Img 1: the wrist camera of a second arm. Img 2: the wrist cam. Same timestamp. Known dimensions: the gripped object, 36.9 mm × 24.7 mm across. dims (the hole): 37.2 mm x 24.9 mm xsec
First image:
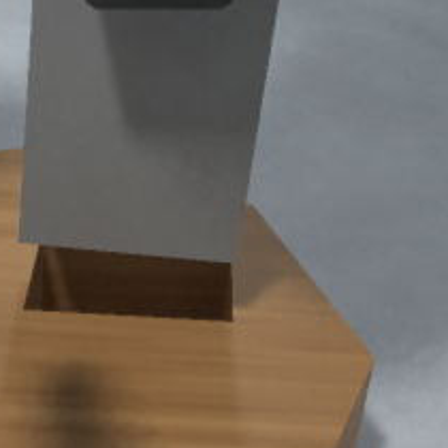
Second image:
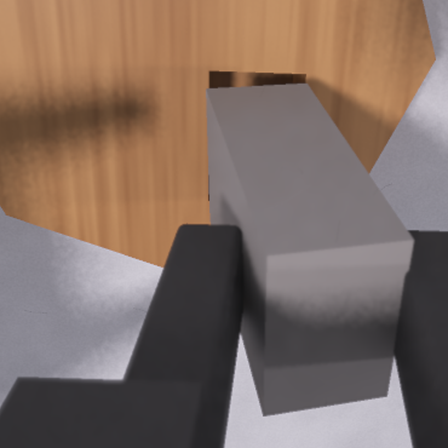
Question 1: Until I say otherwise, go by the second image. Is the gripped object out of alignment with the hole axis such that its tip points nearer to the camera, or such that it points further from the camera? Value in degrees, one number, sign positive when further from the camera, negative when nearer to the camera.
-5
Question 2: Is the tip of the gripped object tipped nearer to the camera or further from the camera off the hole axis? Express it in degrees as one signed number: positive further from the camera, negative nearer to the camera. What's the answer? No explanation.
-5
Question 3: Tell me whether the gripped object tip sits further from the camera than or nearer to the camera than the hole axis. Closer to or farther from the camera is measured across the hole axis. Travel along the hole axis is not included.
Nearer
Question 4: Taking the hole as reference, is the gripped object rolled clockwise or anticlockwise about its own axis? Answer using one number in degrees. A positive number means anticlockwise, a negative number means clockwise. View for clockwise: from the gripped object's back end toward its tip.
2
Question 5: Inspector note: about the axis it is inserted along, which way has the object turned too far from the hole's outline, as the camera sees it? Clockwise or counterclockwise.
counterclockwise
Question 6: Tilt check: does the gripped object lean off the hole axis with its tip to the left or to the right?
Left
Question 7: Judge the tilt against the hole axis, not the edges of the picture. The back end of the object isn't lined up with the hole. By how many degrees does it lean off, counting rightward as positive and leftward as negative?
+7°
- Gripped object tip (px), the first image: (129, 221)
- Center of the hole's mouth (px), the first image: (132, 274)
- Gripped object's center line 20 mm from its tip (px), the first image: (141, 117)
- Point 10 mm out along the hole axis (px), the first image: (134, 230)
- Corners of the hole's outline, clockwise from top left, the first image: (41, 231), (231, 242), (233, 321), (22, 309)
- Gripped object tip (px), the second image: (256, 155)
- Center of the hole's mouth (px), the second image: (255, 140)
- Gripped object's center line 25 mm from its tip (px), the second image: (278, 205)
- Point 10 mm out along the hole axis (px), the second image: (257, 155)
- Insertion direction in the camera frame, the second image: [-0.11, -0.51, 0.85]
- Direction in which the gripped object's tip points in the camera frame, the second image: [-0.24, -0.56, 0.80]
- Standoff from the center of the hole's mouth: 12.1 mm
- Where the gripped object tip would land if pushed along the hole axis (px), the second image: (253, 136)
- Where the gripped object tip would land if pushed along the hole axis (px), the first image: (127, 275)
